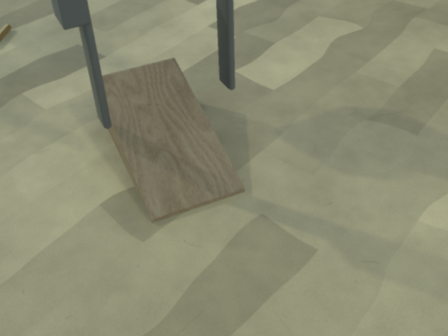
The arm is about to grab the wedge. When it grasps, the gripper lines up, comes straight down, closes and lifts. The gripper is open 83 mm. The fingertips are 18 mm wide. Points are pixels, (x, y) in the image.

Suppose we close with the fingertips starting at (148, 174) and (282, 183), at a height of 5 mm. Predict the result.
A finger hits the wedge on the way in.
